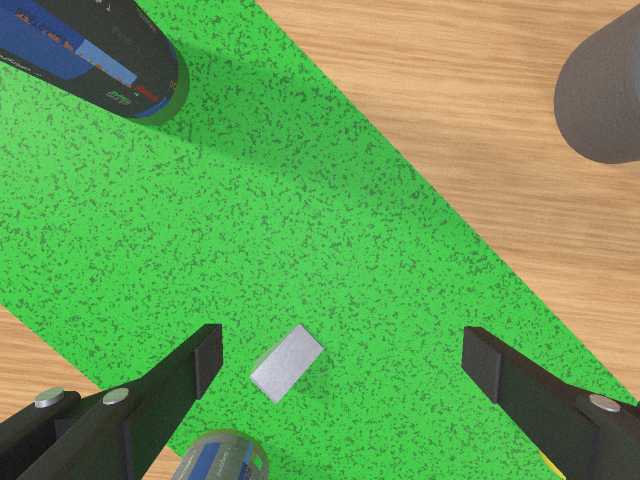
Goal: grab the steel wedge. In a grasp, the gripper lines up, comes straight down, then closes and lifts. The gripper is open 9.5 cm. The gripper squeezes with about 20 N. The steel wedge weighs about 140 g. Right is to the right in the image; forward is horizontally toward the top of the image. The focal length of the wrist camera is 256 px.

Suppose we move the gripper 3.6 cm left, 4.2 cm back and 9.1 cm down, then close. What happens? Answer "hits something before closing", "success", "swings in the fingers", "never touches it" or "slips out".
slips out

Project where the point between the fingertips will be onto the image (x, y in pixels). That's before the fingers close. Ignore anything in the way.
(285, 335)

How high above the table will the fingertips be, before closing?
1.0 cm

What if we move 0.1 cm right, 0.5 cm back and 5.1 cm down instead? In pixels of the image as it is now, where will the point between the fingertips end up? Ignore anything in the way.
(337, 308)

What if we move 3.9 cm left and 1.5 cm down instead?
(254, 328)
